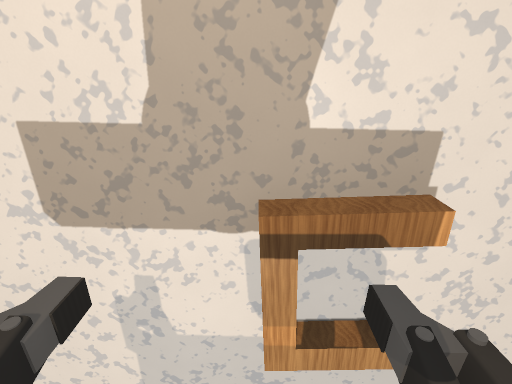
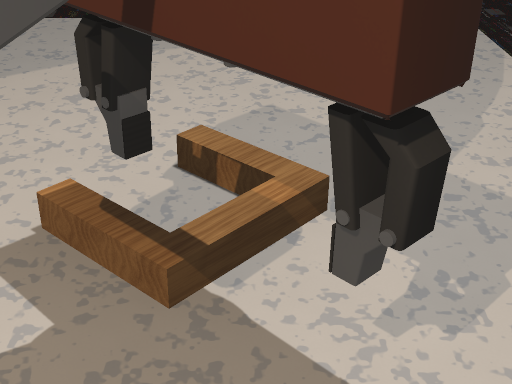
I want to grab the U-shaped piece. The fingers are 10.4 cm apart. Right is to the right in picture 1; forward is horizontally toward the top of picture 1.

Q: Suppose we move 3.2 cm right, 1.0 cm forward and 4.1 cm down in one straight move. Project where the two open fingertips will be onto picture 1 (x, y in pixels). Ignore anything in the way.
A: [194, 216] and [402, 221]

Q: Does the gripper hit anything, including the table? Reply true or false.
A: true

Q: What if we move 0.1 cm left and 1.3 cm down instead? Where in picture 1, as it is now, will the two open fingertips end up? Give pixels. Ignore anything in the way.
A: [105, 268] and [351, 274]
